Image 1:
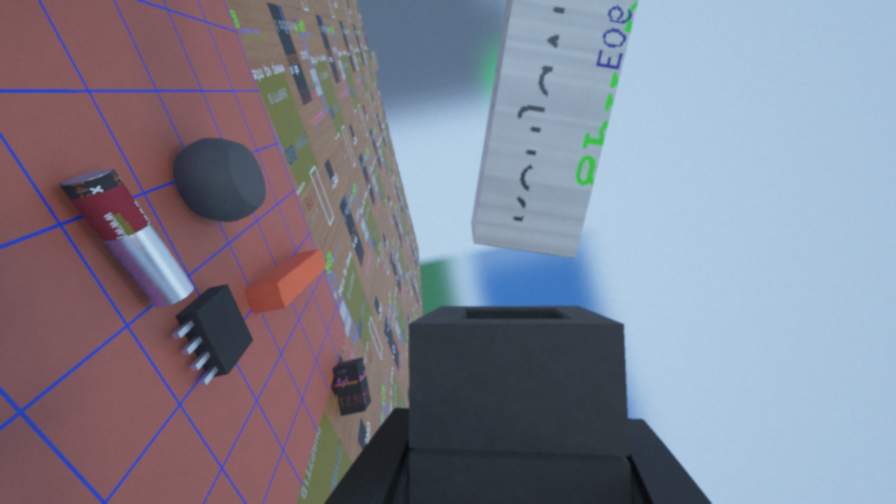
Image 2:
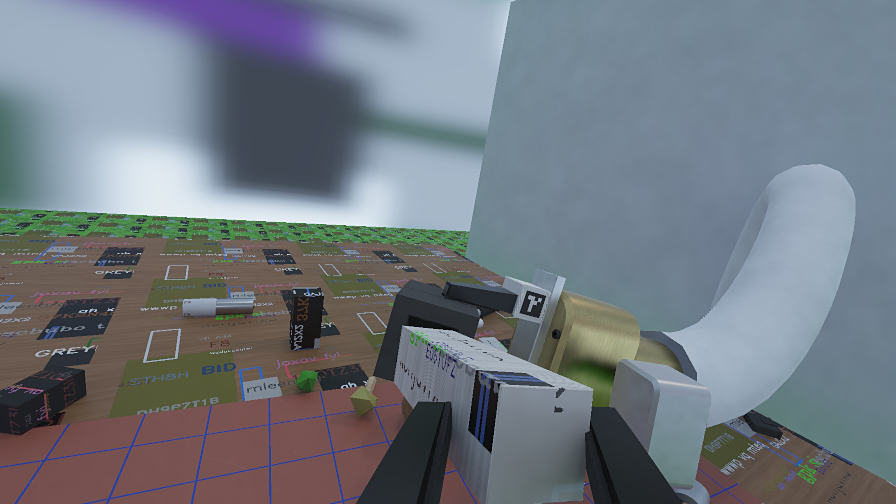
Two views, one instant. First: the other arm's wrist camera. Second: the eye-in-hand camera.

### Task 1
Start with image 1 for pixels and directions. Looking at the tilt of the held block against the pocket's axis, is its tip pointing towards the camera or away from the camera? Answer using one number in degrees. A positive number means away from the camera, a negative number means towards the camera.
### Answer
18
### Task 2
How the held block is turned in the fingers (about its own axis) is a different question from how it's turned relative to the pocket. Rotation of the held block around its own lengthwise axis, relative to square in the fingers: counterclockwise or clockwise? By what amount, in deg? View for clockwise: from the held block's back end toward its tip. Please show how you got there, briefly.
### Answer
Across its tip, its midline runs from [471, 232] to [561, 246]
Square in the fingers, that would run from [472, 234] to [559, 244]
So it's rolled about 9° clockwise
=> Clockwise, 9°
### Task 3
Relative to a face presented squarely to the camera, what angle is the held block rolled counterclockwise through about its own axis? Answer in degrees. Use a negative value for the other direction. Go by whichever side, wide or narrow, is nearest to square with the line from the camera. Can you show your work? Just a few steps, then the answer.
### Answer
Across its tip, its midline runs from [471, 232] to [561, 246]
Square to the camera, that would run from [472, 231] to [563, 248]
So it's rolled about 10° counterclockwise
=> 10
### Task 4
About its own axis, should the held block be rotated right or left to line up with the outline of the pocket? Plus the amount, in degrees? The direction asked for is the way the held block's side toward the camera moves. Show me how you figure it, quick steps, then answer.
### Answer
Across its tip, its midline runs from [471, 232] to [561, 246]
Matched to the pocket, that would run from [471, 231] to [563, 247]
So it's rolled about 7° right
=> Left, 7°
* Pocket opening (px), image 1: [509, 312]
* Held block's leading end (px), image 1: [516, 239]
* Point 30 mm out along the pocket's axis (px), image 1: [507, 178]
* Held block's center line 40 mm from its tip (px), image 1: [556, 40]
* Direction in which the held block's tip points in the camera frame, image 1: [-0.15, 0.95, 0.27]
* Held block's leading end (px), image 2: [424, 355]
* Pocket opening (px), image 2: [426, 347]
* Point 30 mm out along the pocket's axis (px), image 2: [419, 373]
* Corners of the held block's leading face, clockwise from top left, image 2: [402, 325], [453, 330], [445, 384], [393, 381]
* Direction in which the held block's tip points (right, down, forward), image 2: [-0.36, 0.05, 0.93]
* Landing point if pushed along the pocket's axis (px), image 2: [427, 342]
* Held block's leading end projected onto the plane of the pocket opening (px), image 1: [518, 312]
